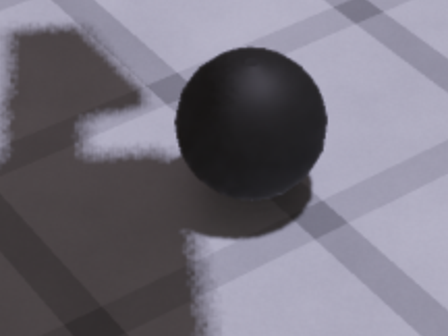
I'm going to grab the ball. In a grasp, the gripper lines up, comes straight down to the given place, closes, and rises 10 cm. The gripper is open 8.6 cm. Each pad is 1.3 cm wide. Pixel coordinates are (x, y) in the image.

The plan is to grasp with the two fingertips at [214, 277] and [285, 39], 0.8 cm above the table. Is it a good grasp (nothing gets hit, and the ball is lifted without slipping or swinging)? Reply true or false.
true
